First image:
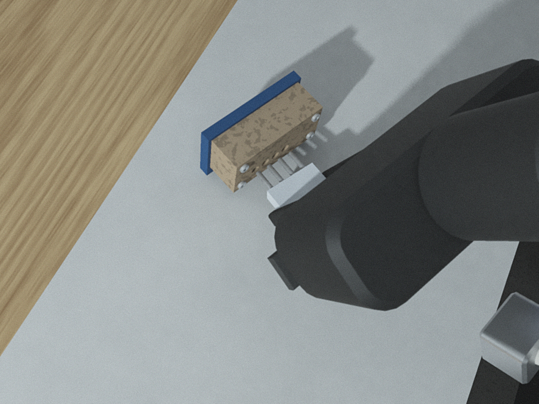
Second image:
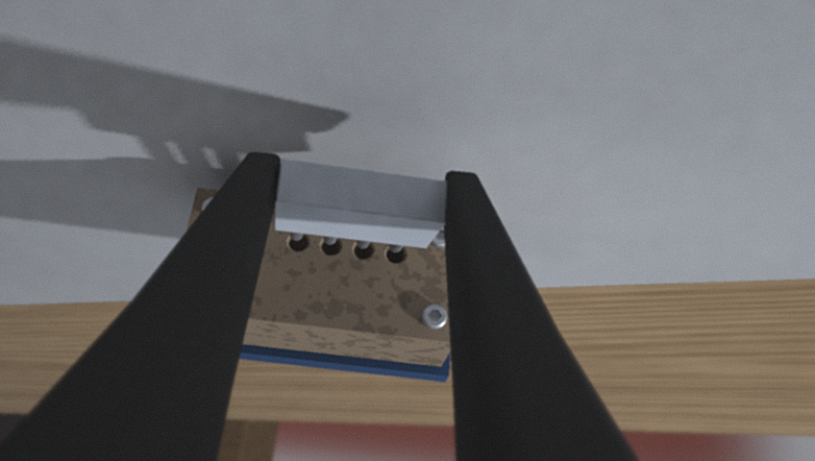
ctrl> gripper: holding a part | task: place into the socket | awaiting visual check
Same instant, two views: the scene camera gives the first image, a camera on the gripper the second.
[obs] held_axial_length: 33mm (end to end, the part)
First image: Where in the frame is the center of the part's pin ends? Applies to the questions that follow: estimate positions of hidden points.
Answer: [274, 162]

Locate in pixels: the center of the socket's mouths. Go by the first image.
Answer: [270, 158]

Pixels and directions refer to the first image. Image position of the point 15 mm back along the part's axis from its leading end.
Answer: [289, 179]

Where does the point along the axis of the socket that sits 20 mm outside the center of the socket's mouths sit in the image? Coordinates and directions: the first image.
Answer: [292, 182]

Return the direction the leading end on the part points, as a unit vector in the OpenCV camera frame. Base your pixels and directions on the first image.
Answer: [-0.58, -0.70, 0.41]

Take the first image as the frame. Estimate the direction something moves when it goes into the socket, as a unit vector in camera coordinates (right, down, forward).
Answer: [-0.65, -0.71, 0.27]

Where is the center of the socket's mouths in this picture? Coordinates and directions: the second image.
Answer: [347, 247]

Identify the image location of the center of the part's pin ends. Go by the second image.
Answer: [346, 240]

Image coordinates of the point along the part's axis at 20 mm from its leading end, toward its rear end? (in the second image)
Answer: [356, 213]

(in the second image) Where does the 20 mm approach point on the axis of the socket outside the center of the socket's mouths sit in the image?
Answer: [349, 210]

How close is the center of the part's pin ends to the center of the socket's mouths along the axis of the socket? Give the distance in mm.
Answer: 3.3 mm

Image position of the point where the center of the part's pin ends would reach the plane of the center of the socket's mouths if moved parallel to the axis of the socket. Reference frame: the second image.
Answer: [346, 246]

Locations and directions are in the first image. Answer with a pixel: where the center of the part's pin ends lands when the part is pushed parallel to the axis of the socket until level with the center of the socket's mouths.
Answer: [270, 158]

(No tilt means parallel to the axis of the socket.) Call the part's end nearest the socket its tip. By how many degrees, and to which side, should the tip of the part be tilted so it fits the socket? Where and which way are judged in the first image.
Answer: 2° to the left

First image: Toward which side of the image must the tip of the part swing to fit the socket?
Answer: Left

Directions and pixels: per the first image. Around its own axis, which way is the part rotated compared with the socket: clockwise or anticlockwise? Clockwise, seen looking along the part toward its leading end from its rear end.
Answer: anticlockwise

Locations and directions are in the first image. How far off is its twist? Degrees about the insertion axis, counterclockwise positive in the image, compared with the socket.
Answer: +2

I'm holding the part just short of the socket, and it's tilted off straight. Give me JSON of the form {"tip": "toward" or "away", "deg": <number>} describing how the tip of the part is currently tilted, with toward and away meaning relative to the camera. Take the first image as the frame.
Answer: {"tip": "away", "deg": 9}

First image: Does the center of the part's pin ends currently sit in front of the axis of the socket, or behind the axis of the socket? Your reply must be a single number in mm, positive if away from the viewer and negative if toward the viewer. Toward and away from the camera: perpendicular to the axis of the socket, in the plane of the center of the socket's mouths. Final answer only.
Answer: +0.5
